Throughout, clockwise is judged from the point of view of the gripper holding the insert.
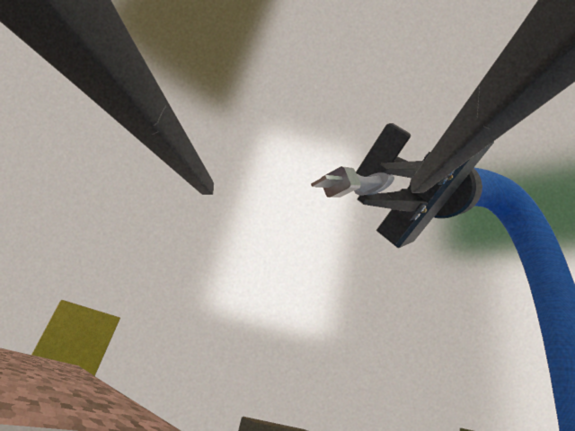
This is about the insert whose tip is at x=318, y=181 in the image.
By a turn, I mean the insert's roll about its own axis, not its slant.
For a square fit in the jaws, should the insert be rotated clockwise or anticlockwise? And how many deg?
clockwise, 30°
